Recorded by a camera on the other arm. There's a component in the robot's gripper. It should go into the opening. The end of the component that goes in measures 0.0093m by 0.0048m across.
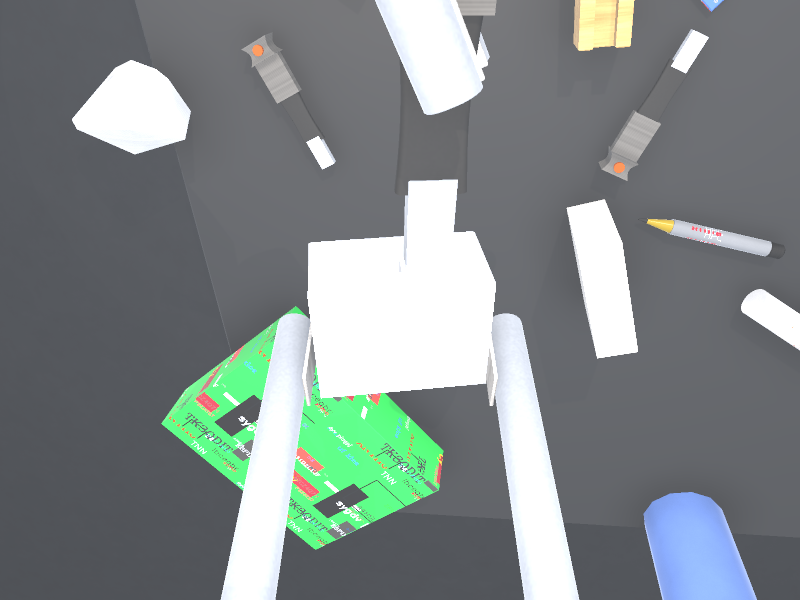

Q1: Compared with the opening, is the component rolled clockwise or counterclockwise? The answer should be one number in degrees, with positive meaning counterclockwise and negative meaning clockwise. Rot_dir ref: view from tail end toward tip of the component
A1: 0

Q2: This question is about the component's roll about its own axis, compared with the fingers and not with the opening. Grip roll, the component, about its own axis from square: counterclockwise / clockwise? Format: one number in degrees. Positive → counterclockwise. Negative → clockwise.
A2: 17

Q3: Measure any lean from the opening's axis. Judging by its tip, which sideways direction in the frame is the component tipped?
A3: Left

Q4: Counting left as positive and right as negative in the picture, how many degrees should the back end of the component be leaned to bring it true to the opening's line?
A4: 2°

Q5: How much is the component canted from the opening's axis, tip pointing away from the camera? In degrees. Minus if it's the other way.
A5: 0

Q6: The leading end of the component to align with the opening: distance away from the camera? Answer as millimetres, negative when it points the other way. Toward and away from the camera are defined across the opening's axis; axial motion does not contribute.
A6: 4.8

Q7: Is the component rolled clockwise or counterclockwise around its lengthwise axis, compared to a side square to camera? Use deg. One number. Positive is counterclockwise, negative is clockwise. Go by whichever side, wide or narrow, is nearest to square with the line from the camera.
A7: 10
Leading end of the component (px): (426, 263)
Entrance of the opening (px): (376, 266)
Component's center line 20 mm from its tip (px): (431, 174)
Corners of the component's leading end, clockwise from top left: (404, 258), (445, 256), (449, 268), (407, 270)
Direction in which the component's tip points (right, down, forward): [-0.02, 0.80, 0.59]
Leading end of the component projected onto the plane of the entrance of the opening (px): (426, 278)
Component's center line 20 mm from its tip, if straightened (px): (428, 175)
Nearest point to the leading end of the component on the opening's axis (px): (375, 251)
